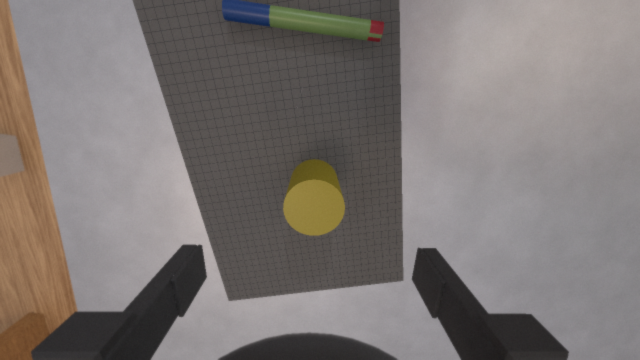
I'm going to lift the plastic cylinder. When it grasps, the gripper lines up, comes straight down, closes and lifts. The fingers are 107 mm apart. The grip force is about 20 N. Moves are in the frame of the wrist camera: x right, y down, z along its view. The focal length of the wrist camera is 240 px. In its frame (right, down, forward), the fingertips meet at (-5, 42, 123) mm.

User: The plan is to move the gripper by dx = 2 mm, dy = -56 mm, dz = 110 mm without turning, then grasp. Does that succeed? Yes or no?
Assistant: No

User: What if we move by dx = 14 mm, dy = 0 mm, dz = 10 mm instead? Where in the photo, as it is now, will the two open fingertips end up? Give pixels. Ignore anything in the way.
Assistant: (239, 255) and (432, 257)

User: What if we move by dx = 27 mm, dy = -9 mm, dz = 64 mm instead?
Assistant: (280, 221) and (416, 223)

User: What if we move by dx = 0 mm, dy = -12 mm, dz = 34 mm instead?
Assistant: (230, 224) and (393, 227)

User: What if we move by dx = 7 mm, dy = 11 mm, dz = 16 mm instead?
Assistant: (230, 271) and (415, 273)

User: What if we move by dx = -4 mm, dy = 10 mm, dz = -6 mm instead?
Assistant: (190, 285) and (409, 287)

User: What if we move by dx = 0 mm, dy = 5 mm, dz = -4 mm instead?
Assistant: (200, 274) and (417, 276)

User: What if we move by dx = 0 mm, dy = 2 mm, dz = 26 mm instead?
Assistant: (225, 250) and (397, 252)

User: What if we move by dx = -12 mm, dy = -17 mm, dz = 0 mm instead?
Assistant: (181, 227) and (391, 230)
